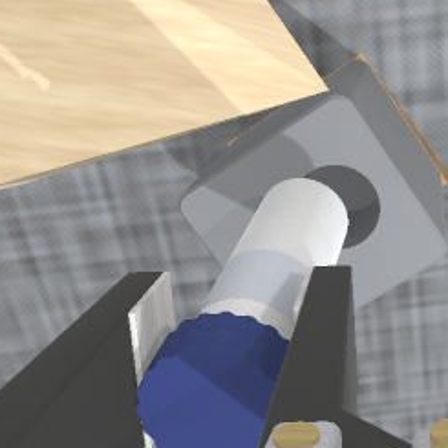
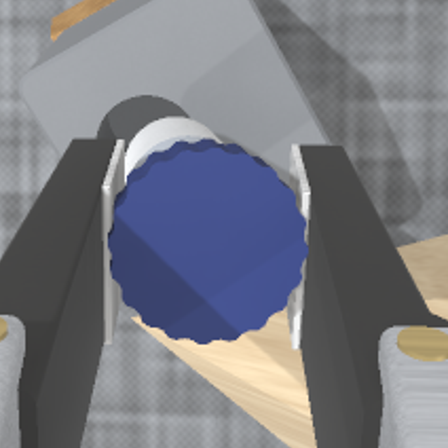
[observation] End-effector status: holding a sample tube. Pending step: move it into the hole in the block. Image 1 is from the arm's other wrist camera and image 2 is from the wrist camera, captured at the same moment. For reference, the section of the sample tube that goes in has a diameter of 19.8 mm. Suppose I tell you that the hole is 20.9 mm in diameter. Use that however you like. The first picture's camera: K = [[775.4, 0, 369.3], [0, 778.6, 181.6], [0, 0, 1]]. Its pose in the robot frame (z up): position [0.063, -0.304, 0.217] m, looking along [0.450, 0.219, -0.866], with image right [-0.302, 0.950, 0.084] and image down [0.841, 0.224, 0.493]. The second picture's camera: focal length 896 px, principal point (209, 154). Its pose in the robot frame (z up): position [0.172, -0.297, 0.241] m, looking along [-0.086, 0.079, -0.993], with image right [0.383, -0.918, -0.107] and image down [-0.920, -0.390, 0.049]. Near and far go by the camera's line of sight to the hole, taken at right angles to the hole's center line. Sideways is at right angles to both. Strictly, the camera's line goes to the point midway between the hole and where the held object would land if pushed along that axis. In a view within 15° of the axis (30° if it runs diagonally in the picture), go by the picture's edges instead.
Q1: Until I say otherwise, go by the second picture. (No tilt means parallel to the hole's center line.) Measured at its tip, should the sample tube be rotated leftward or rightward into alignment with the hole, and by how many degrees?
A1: Rightward, 4°

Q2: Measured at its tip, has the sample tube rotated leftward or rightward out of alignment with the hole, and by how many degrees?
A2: Leftward, 4°

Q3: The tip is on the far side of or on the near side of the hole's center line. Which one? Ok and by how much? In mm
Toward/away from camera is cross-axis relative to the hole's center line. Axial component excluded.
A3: Far side, 1.0 mm

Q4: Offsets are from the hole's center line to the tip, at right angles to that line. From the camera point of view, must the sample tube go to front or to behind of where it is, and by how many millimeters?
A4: To front, 1.0 mm

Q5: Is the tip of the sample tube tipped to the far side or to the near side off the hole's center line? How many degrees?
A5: Far side, 9 degrees
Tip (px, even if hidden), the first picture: (304, 216)
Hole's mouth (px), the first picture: (335, 207)
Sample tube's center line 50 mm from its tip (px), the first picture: (241, 358)
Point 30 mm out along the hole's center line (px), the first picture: (319, 256)
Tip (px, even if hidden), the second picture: (175, 167)
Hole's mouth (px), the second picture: (147, 145)
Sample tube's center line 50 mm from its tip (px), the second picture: (198, 223)
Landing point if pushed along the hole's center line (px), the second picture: (175, 153)
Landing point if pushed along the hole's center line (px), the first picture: (311, 202)
